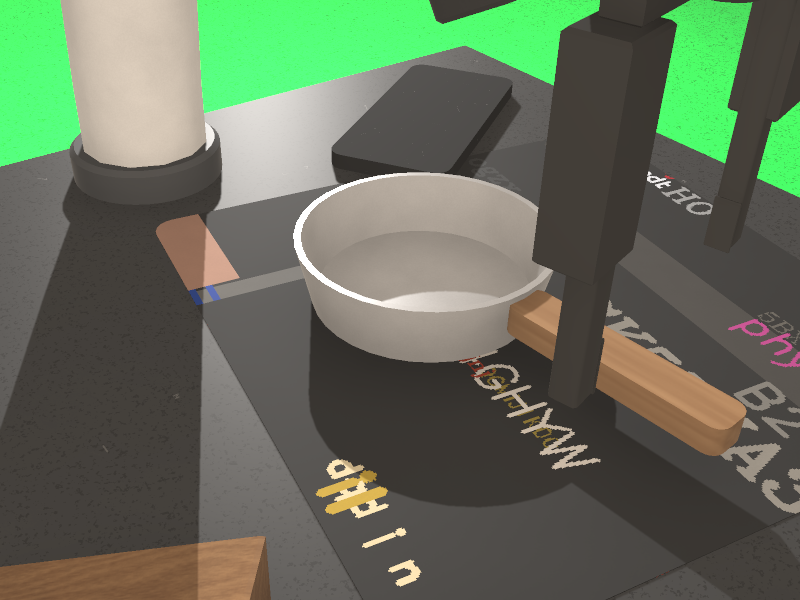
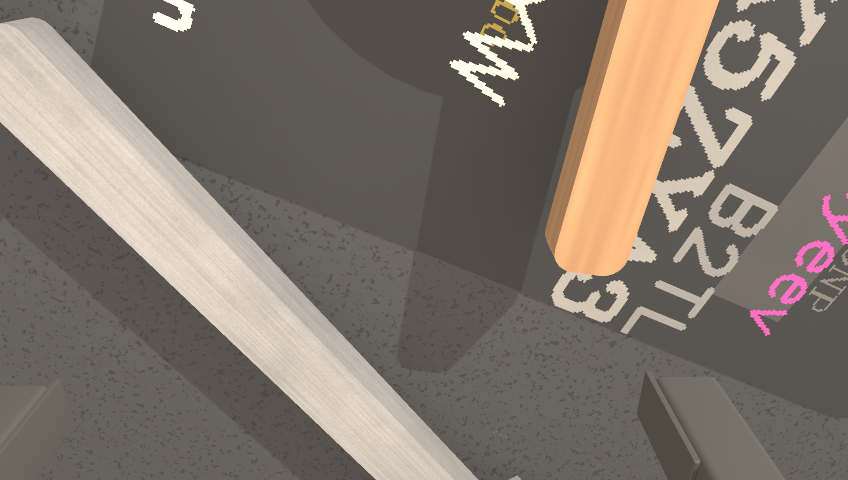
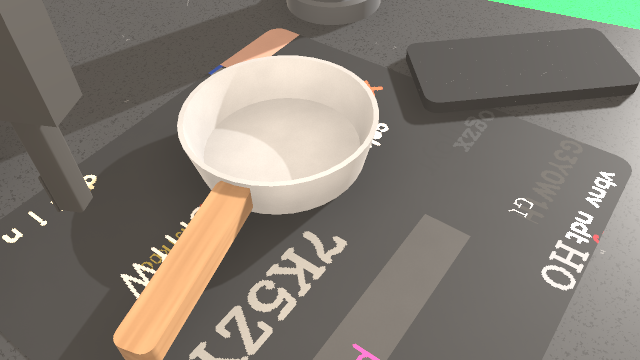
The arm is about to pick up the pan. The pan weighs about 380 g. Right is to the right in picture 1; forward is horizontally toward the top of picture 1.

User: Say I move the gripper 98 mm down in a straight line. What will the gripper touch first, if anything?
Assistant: The pan
